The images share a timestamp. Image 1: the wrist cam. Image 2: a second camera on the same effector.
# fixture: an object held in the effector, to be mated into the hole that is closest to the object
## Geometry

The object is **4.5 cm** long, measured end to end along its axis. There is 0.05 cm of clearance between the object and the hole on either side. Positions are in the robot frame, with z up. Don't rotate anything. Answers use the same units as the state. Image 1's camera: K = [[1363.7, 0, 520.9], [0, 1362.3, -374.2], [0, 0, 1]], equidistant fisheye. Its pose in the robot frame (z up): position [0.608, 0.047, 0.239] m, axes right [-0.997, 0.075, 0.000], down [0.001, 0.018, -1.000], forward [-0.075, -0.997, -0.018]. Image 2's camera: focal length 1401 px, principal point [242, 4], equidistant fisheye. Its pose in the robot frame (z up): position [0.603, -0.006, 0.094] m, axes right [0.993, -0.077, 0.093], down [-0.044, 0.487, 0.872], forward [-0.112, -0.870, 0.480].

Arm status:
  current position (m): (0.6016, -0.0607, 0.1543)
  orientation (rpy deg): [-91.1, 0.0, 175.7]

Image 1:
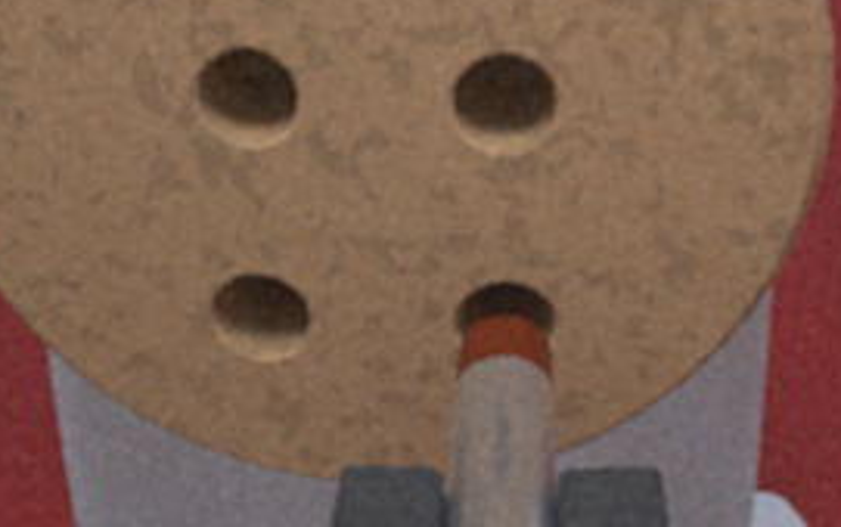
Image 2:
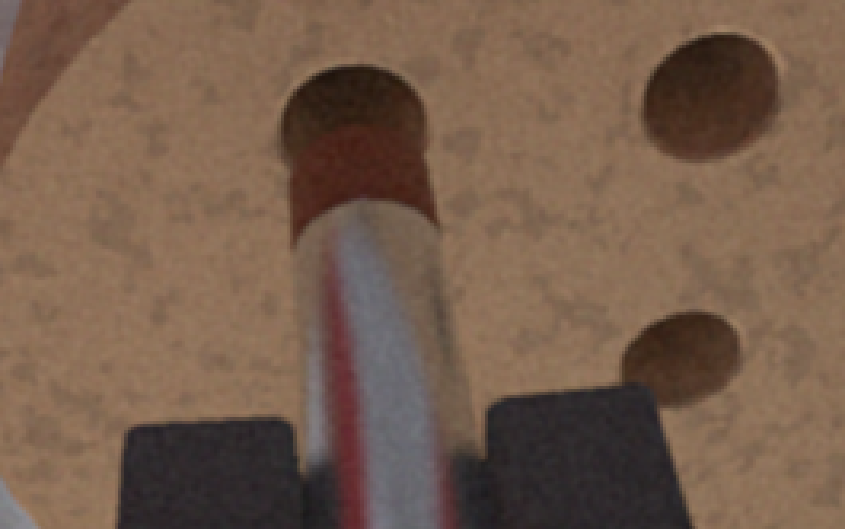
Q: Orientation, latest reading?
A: [-91.1, 0.0, 175.7]

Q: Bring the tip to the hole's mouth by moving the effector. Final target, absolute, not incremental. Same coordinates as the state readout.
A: (0.6011, -0.0672, 0.1541)
